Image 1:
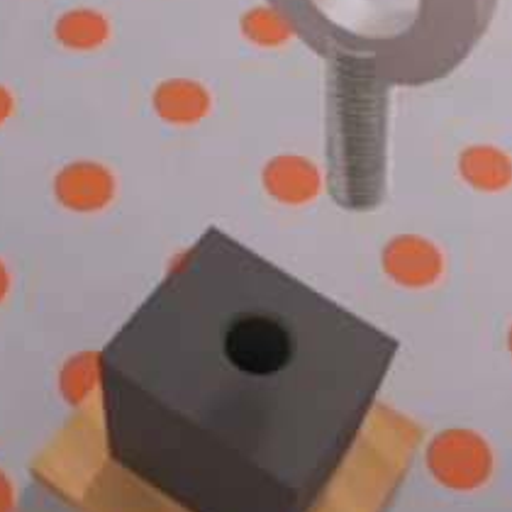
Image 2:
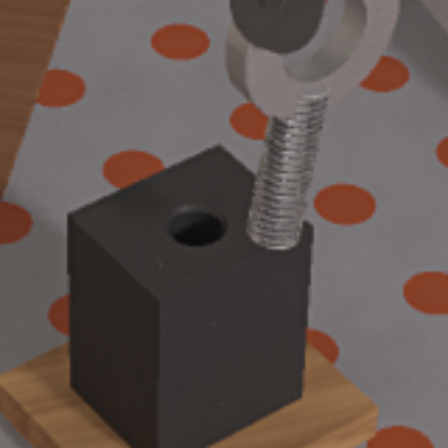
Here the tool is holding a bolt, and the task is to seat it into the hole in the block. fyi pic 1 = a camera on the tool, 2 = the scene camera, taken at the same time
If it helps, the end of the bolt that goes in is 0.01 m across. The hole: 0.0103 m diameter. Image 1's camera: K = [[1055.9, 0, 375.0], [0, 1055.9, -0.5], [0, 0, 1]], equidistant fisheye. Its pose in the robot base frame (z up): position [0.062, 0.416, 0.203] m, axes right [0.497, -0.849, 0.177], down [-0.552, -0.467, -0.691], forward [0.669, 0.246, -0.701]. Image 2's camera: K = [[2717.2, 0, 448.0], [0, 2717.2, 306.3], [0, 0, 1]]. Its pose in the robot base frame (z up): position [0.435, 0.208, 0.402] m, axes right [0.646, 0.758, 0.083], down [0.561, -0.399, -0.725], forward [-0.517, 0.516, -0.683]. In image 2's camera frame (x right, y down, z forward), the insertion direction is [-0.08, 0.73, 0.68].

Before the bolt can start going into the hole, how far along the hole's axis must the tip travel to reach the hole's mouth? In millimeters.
15.7 mm

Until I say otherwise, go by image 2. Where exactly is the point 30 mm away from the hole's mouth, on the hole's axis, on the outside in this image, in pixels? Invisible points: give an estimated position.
(199, 102)

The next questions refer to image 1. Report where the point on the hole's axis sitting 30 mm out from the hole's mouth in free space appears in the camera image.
(277, 244)

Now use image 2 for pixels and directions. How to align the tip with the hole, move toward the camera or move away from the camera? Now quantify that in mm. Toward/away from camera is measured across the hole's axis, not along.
away, 19.2 mm

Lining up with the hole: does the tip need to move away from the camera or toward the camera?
away

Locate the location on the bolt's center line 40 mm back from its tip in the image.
(309, 49)

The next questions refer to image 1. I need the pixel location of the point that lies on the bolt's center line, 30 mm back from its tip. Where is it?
(362, 47)

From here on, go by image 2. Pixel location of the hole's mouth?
(195, 225)

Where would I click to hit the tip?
(273, 234)

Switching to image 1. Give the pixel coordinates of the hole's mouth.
(257, 343)

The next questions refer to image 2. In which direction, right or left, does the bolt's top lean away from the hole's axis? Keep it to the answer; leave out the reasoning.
right

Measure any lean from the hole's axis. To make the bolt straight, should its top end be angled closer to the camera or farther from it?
It should be angled closer to the camera.

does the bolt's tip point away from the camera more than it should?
no

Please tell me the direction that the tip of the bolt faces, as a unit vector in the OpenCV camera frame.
[-0.20, 0.79, 0.59]

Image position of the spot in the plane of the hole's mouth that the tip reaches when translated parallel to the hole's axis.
(269, 297)

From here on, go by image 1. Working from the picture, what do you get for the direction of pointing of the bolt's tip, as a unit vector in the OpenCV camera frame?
[-0.03, 0.75, 0.66]

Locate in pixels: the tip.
(358, 187)

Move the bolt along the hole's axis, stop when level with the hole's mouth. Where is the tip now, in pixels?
(342, 240)

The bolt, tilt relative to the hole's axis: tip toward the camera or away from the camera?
toward

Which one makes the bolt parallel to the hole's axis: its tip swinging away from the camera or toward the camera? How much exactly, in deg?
away, 3°
